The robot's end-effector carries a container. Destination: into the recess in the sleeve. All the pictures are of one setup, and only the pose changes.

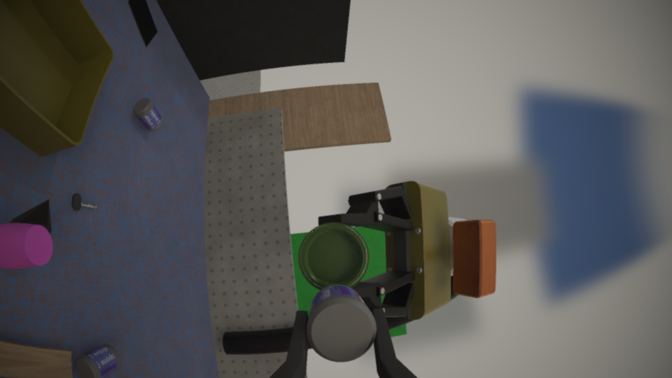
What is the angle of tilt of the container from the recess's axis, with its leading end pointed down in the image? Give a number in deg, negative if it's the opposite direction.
-0.2

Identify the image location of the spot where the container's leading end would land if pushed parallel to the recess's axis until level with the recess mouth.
(337, 305)

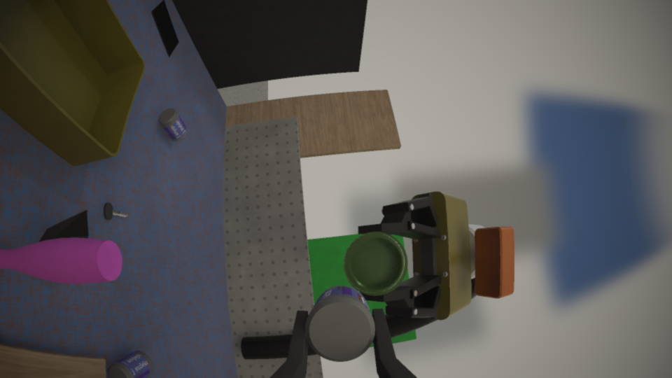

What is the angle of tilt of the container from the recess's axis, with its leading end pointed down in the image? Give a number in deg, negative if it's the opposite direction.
0.0

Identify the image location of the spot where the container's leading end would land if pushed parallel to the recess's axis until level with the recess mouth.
(342, 301)
